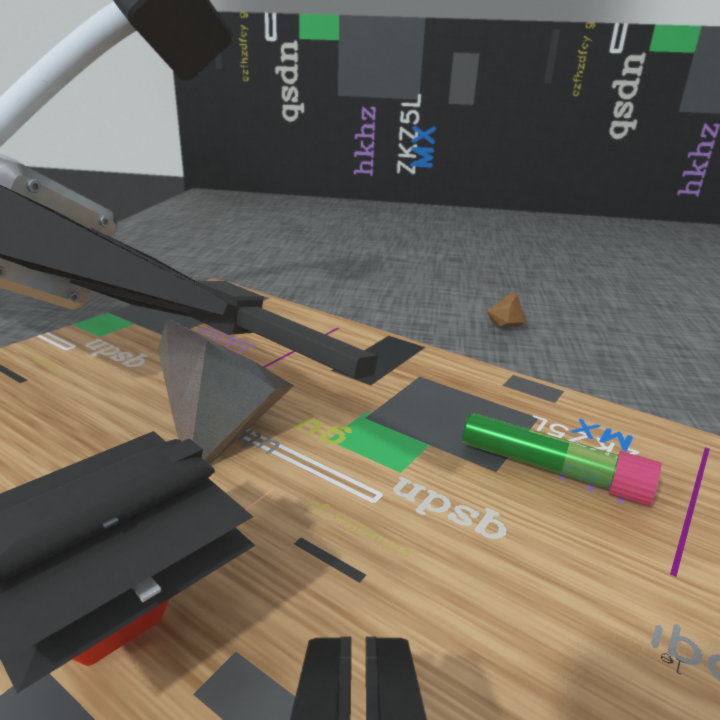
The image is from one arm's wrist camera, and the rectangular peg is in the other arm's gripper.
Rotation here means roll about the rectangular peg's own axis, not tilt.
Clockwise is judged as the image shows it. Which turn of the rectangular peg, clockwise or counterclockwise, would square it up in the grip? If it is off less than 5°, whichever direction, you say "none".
clockwise

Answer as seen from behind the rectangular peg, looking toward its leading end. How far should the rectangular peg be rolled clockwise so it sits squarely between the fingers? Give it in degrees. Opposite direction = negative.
-20.0
